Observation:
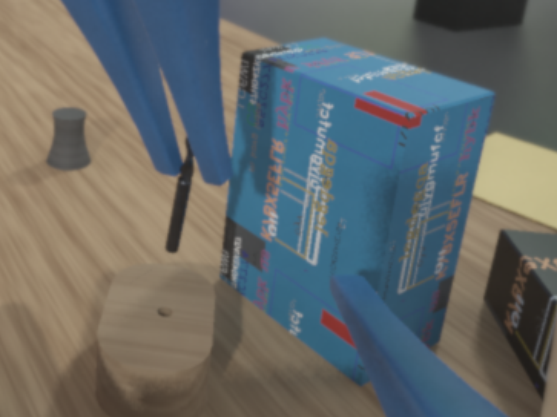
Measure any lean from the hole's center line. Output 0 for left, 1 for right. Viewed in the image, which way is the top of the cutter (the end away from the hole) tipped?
1
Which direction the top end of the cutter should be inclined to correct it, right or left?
It should be inclined to the left.
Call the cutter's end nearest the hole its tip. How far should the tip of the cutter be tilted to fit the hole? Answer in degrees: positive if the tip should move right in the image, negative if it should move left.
+5°
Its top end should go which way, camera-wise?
Away from the camera.
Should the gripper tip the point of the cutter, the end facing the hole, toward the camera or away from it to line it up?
Toward the camera
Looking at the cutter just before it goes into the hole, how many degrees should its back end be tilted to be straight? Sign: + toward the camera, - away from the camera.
-14°
